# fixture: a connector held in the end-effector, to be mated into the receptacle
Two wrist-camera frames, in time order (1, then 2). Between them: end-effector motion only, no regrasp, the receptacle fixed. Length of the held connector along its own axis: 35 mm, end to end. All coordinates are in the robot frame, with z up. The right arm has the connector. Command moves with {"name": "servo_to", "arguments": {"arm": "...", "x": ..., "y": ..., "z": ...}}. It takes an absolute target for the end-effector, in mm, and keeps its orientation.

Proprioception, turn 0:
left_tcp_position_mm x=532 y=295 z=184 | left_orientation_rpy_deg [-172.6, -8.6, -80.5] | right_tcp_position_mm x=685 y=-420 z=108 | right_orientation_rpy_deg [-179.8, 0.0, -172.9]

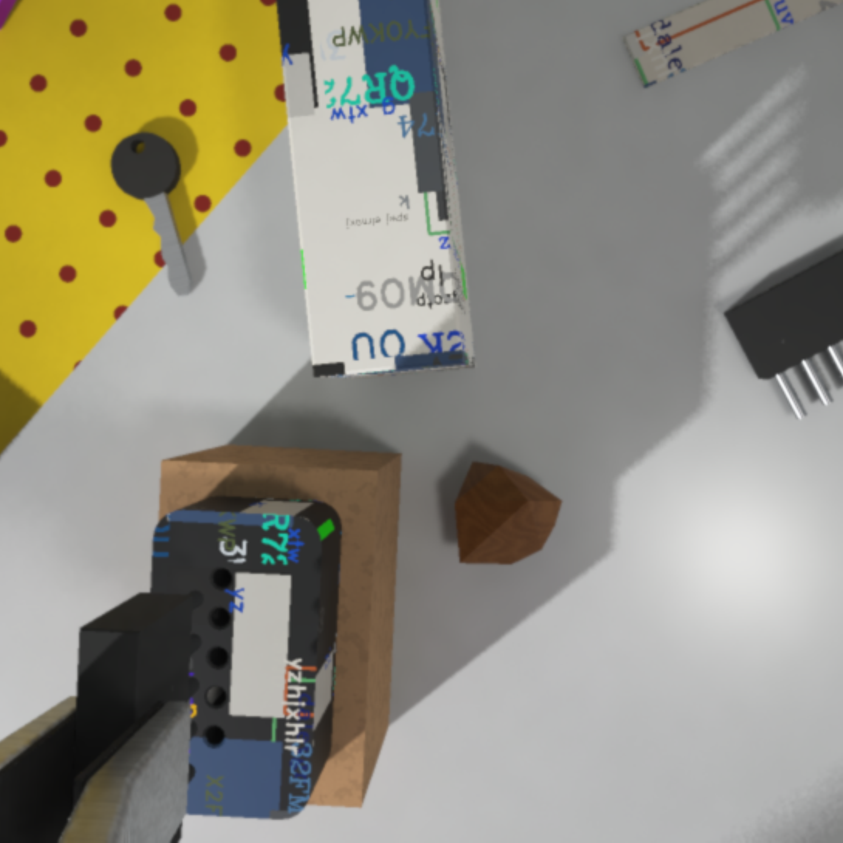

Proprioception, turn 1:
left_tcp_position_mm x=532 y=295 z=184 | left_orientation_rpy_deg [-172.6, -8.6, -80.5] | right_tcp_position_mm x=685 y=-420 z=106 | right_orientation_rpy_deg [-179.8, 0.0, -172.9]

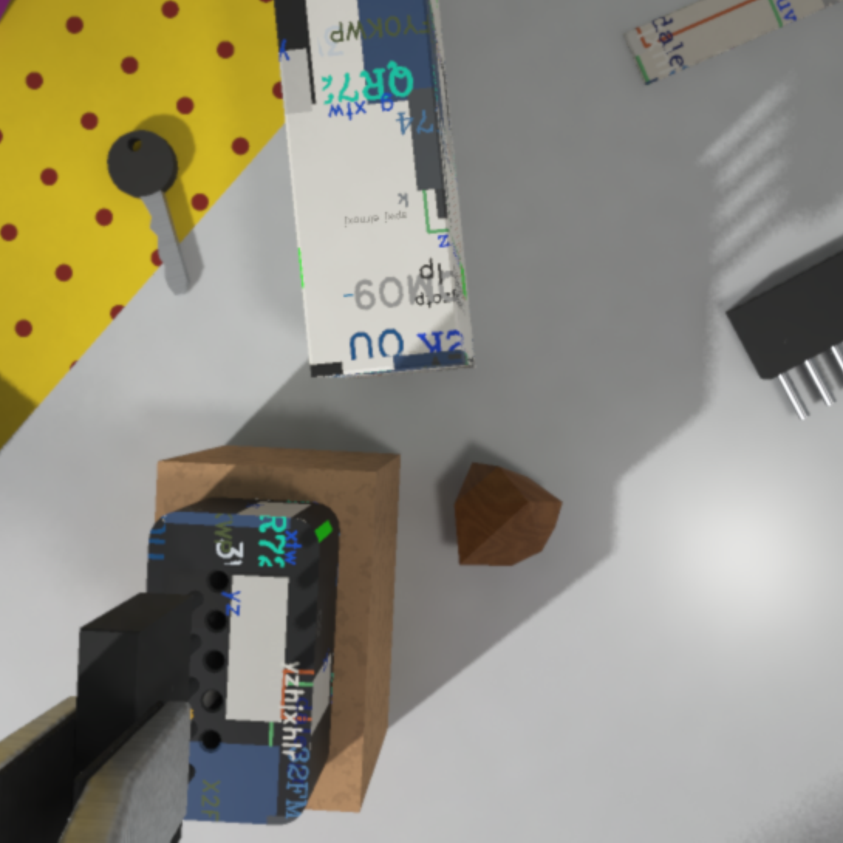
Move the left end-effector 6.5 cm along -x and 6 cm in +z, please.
{"name": "servo_to", "arguments": {"arm": "left", "x": 467, "y": 295, "z": 244}}

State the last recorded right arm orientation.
[-179.8, 0.0, -172.9]
